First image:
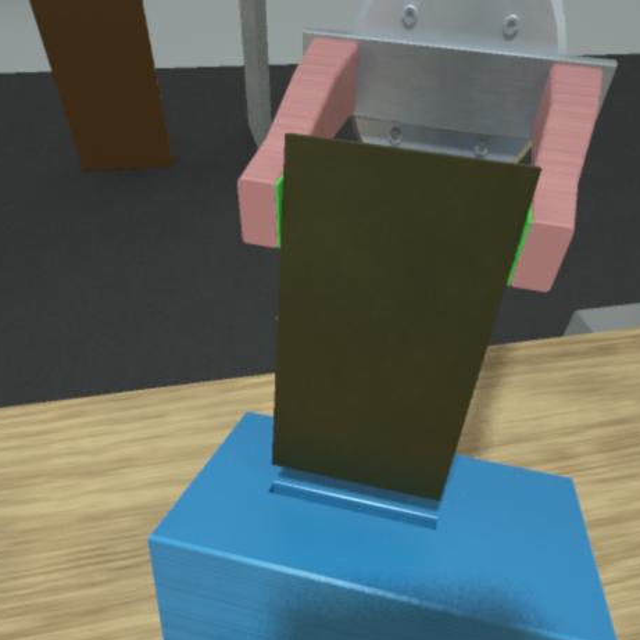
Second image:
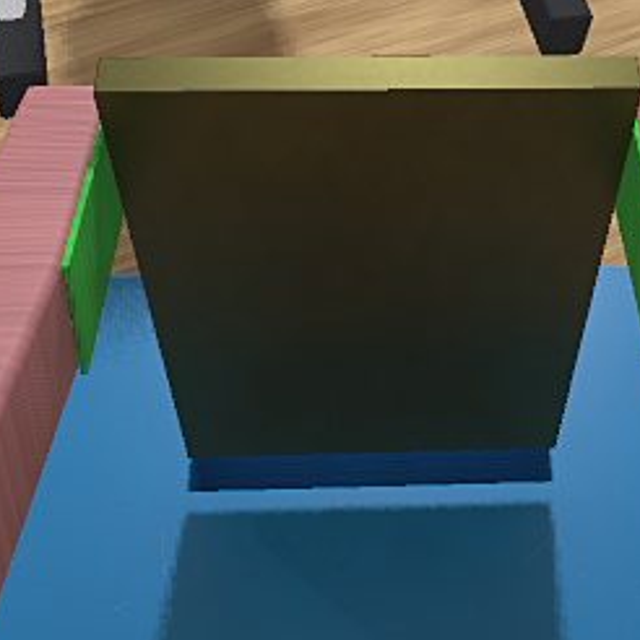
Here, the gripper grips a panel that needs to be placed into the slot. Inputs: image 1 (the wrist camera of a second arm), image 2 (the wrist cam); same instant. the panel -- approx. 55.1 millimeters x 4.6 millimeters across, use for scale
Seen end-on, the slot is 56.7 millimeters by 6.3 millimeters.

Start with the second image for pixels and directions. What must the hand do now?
It's lined up and straight, so slide it straight in.
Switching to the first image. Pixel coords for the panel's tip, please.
(355, 479)
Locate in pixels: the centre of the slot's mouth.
(352, 504)
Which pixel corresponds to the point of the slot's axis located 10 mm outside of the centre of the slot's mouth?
(356, 480)
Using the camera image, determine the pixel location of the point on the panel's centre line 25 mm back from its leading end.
(367, 410)
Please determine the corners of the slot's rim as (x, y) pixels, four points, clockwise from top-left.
(273, 481), (436, 517), (435, 529), (268, 491)
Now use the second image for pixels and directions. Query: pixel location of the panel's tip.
(373, 438)
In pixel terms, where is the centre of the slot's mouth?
(371, 466)
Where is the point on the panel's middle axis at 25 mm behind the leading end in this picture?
(373, 362)
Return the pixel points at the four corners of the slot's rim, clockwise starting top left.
(191, 451), (548, 442), (552, 480), (187, 491)
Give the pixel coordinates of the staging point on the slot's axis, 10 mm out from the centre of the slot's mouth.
(371, 440)
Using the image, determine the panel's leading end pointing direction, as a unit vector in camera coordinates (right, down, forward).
[-0.05, 0.65, 0.76]
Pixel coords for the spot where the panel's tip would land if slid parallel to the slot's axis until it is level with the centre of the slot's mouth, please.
(373, 466)
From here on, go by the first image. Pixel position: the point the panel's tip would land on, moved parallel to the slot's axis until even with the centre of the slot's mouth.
(351, 504)
